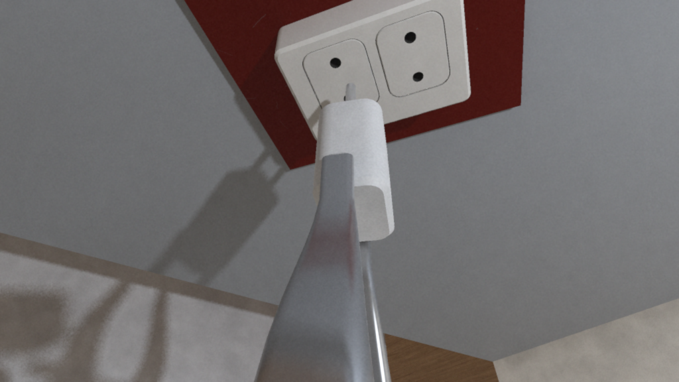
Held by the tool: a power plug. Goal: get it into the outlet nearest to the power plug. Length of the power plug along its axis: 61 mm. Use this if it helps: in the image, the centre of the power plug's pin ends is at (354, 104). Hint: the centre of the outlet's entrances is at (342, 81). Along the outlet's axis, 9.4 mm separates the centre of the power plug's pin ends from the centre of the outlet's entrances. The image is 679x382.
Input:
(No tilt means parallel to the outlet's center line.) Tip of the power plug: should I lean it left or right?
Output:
Left.

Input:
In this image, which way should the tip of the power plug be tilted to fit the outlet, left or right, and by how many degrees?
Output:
Left, 3 degrees

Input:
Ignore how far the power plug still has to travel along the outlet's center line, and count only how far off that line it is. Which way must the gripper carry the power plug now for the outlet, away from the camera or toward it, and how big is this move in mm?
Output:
Toward the camera, 7 mm.

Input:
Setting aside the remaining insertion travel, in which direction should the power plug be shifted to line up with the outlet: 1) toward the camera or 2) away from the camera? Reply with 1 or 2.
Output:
1

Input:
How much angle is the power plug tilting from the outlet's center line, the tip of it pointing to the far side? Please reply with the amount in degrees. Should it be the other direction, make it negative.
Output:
-2

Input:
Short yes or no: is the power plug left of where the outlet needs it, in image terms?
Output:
No

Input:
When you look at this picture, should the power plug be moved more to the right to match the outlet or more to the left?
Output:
left

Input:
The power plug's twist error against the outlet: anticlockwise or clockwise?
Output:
The twist error is clockwise.

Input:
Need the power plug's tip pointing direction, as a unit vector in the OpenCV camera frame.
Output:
[0.02, -0.77, 0.64]

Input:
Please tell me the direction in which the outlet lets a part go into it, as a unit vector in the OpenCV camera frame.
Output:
[-0.04, -0.74, 0.67]

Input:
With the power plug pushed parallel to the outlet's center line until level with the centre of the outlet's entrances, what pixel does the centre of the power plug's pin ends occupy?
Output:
(352, 93)
